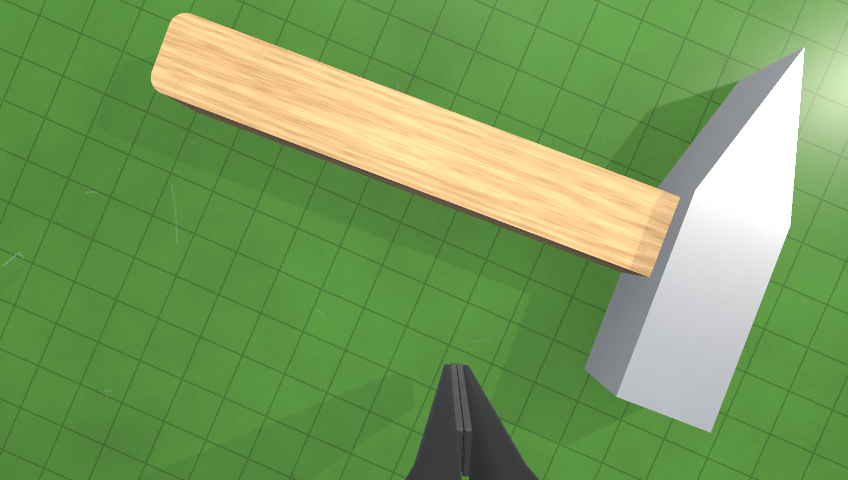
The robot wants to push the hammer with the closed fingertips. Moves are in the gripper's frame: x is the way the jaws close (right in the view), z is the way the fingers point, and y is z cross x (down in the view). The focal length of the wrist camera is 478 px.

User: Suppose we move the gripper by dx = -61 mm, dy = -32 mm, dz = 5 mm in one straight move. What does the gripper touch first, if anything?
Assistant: Nothing
